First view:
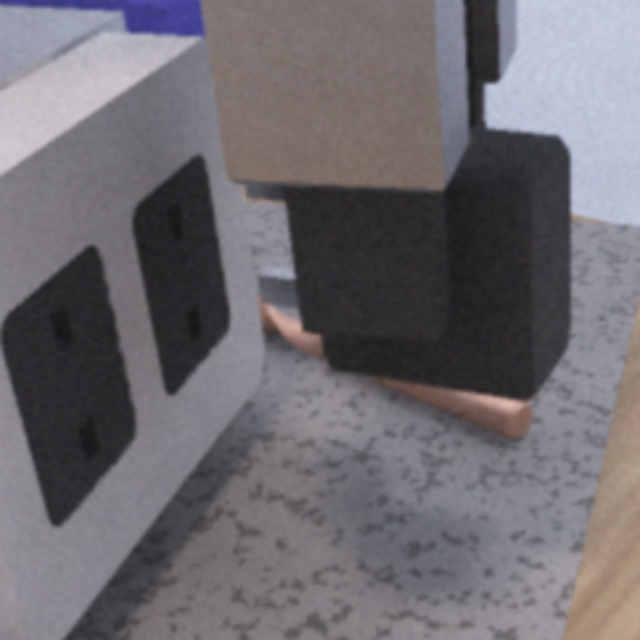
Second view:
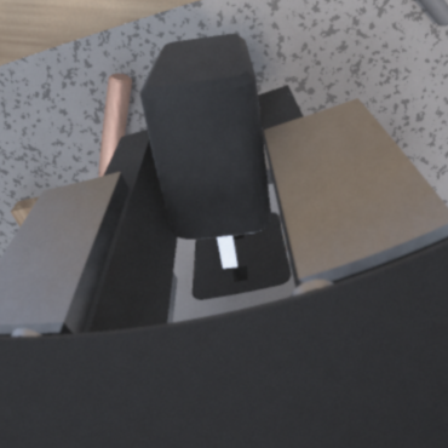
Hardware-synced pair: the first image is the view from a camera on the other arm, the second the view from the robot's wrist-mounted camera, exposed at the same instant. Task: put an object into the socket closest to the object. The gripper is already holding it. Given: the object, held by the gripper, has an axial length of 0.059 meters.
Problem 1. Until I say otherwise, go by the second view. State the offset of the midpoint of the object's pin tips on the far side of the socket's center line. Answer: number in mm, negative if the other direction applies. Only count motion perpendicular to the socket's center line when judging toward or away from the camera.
-10.5
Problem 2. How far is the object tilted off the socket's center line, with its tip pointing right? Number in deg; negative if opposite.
-7
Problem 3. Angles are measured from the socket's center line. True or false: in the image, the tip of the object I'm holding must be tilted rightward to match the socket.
True
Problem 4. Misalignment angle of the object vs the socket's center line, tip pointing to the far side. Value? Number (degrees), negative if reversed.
1
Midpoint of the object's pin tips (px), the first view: [255, 232]
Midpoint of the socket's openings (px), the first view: [185, 274]
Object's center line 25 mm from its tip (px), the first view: [376, 248]
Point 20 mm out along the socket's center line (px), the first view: [282, 283]
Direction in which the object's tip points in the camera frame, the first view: [-0.95, -0.17, 0.26]
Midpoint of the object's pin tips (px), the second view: [229, 237]
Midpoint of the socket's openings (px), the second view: [238, 252]
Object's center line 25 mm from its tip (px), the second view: [217, 171]
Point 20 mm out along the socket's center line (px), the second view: [224, 209]
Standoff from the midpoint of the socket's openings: 16.2 mm
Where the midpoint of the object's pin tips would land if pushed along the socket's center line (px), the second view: [241, 272]
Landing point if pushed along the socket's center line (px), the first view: [176, 225]
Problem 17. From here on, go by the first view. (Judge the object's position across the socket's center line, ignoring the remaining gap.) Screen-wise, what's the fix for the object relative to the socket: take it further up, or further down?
Take it further down on the screen.
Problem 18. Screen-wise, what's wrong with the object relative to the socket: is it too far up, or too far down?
It's too far up on the screen.
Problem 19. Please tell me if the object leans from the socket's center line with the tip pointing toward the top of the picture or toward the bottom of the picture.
Up
